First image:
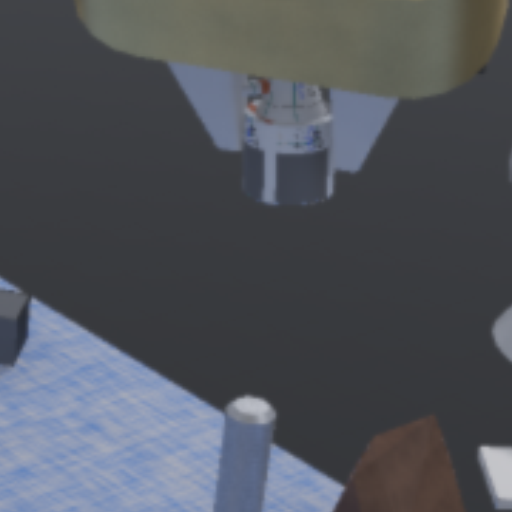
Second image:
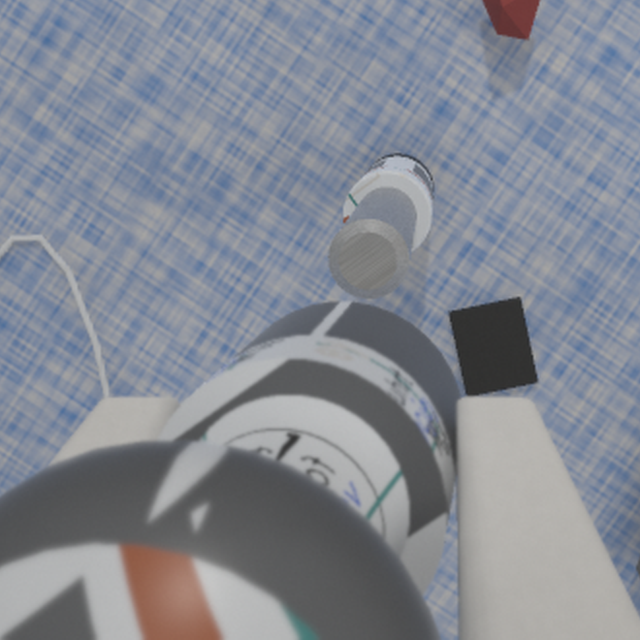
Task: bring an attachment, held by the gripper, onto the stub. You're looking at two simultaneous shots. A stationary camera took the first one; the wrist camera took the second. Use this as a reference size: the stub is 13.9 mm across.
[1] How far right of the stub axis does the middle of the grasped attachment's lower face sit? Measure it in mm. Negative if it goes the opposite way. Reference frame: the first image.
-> 1.8
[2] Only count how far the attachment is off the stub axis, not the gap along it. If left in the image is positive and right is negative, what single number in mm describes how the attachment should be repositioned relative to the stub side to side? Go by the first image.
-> +1.8 mm
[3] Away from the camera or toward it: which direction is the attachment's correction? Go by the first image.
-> Away from the camera.
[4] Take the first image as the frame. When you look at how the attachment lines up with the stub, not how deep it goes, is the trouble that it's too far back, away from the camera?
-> No
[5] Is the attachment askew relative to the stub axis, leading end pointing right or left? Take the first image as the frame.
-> right
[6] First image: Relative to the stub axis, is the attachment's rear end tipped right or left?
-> left
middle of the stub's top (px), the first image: [251, 405]
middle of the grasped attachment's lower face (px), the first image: [287, 188]
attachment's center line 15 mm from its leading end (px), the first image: [289, 135]
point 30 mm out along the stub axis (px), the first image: [264, 309]
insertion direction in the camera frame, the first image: [-0.05, 0.87, 0.49]
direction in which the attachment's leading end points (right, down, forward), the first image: [0.03, 0.89, 0.45]
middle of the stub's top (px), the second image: [367, 261]
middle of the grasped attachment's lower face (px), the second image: [344, 419]
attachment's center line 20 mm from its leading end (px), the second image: [298, 501]
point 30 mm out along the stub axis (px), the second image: [352, 297]
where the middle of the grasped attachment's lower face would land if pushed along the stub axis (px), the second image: [383, 285]
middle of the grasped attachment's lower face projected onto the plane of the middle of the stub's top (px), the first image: [257, 414]
